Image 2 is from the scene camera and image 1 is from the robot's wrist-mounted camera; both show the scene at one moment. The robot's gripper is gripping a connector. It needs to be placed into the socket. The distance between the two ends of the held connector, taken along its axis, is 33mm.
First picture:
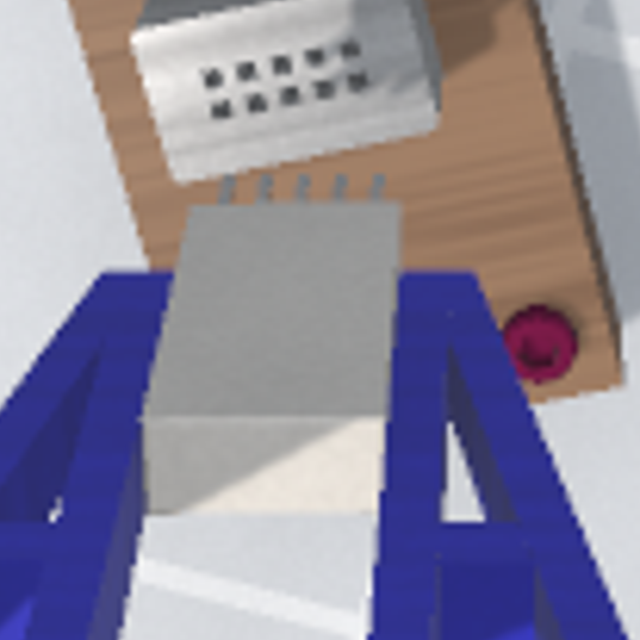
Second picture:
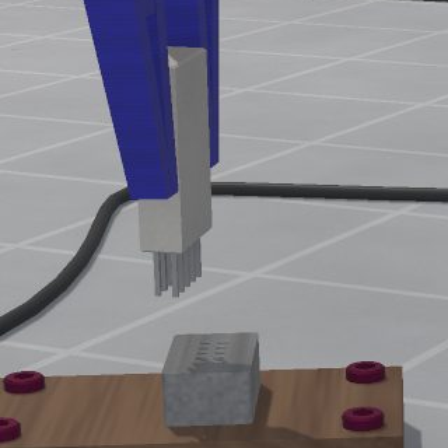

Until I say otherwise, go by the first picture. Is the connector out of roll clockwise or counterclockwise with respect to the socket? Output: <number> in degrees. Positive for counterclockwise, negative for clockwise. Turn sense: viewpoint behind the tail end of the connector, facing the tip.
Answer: -13
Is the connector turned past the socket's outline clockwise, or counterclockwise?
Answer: clockwise
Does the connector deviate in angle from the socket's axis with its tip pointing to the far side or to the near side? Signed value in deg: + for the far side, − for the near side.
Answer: 2
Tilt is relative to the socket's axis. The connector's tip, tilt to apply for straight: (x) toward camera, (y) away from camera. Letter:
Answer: x
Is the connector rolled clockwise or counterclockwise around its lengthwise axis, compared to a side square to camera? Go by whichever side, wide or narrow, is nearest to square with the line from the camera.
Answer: Counterclockwise
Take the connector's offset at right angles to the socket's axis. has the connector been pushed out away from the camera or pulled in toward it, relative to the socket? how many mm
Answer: pushed out away from the camera, 3.0 mm
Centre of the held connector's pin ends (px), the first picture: (304, 196)
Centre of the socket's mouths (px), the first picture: (285, 80)
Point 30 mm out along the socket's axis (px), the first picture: (236, 299)
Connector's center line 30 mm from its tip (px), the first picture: (269, 437)
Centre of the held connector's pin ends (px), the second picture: (178, 285)
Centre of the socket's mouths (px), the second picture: (211, 352)
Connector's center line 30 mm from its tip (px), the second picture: (170, 78)
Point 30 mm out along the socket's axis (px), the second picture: (200, 148)
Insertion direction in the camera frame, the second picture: [0.01, 0.96, 0.27]
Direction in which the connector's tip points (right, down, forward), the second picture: [-0.01, 0.95, 0.30]
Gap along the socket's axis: 10.4 mm
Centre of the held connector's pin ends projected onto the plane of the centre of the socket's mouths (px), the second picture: (182, 356)
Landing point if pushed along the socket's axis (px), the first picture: (317, 126)
